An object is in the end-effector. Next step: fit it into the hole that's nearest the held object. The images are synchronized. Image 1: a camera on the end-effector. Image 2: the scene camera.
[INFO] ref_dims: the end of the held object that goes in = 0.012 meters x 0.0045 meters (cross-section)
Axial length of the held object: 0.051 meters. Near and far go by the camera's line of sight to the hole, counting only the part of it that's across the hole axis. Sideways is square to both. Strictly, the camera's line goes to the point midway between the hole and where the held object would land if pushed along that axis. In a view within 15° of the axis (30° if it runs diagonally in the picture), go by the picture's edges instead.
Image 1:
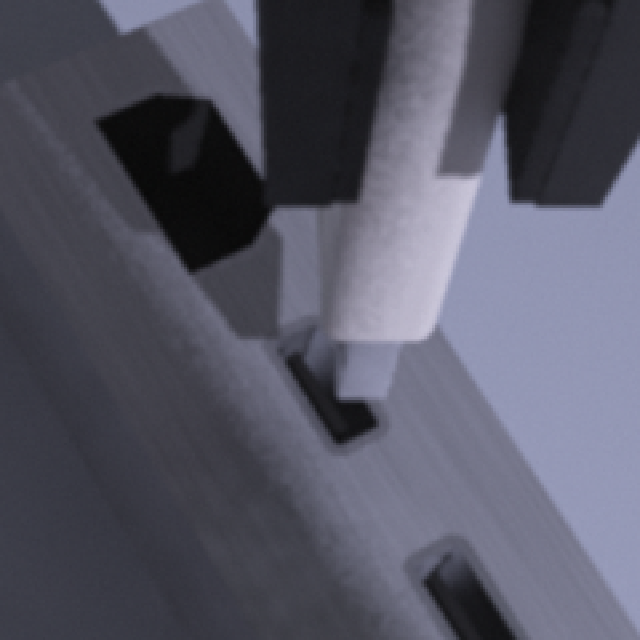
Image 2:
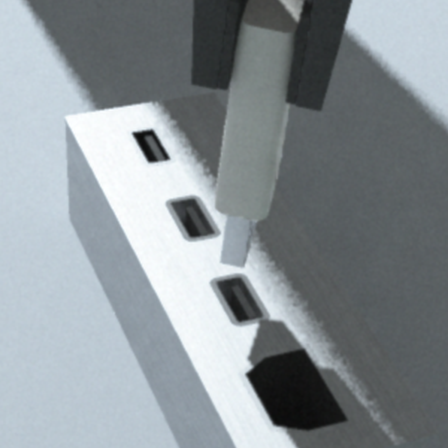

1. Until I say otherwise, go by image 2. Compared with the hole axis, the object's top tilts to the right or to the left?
right

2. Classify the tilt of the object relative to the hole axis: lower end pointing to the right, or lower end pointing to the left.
left

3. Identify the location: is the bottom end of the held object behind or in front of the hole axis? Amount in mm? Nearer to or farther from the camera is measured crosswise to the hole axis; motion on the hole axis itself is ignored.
1 mm behind

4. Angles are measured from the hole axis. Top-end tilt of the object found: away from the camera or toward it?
The top end is tilted 3.7° toward the camera.

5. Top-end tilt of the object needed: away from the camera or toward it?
The top end needs tilting 3.7° away from the camera.

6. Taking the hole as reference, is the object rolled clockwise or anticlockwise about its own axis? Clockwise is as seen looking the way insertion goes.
clockwise

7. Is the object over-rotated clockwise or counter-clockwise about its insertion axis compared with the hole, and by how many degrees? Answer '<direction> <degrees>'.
clockwise 30.2
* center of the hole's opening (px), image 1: (326, 384)
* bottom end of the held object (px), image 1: (358, 341)
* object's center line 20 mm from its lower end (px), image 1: (386, 213)
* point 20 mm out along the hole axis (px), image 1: (370, 285)
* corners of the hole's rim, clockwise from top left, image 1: (271, 343), (315, 322), (381, 425), (337, 448)
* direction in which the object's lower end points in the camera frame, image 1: [0.00, 0.32, 0.95]
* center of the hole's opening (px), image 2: (239, 299)
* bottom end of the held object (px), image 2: (237, 245)
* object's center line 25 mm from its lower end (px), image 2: (254, 135)
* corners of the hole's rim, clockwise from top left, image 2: (214, 281), (240, 276), (265, 317), (237, 323)
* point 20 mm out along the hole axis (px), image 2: (242, 211)
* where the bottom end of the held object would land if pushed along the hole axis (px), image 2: (236, 295)
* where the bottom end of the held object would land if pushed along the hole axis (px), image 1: (334, 394)
